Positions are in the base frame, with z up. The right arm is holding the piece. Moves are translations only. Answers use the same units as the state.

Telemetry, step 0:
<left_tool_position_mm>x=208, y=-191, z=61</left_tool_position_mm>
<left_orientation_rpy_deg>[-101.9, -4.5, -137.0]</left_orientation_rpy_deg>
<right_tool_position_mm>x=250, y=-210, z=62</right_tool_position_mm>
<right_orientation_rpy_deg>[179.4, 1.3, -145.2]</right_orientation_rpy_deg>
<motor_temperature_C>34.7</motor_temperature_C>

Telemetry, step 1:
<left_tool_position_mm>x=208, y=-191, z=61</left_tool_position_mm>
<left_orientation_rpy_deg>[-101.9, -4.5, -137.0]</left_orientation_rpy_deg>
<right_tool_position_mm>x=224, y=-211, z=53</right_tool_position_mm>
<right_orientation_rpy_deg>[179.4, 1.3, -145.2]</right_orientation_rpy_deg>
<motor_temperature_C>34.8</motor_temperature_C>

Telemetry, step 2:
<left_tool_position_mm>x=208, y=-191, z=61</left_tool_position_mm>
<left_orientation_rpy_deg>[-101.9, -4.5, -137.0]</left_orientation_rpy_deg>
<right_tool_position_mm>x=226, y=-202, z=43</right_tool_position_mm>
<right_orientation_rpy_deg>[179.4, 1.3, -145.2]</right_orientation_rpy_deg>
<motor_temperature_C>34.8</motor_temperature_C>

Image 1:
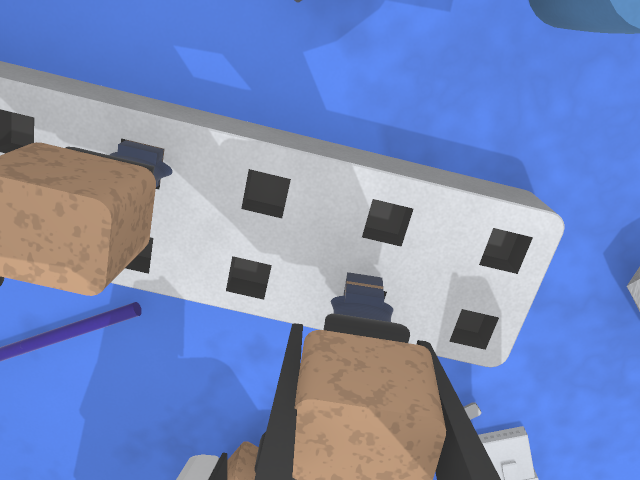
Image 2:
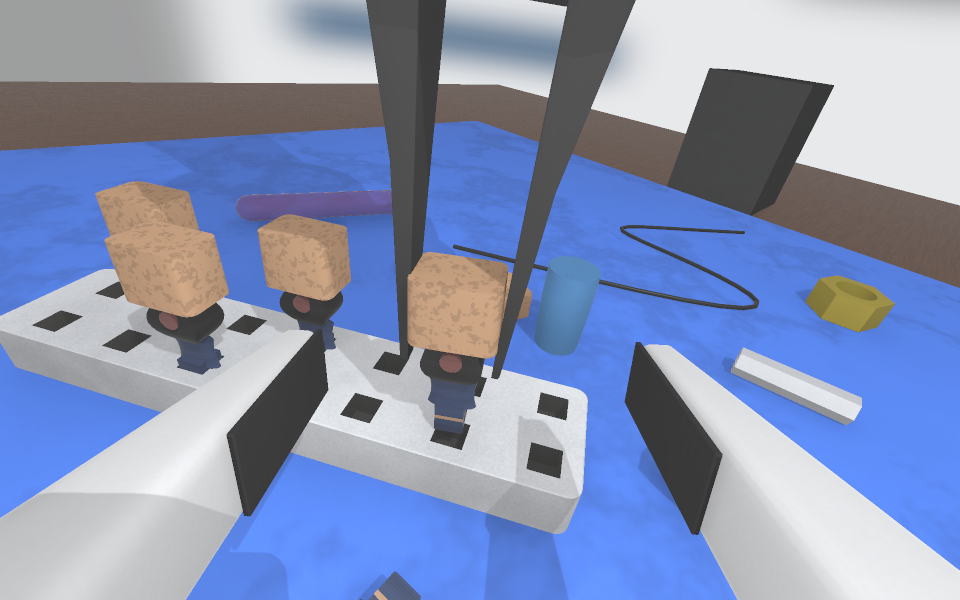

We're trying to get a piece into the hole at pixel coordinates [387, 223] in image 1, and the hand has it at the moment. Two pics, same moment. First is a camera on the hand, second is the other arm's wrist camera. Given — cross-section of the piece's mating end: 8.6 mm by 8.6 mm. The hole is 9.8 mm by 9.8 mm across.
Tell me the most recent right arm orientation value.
[179.4, 1.3, -145.2]
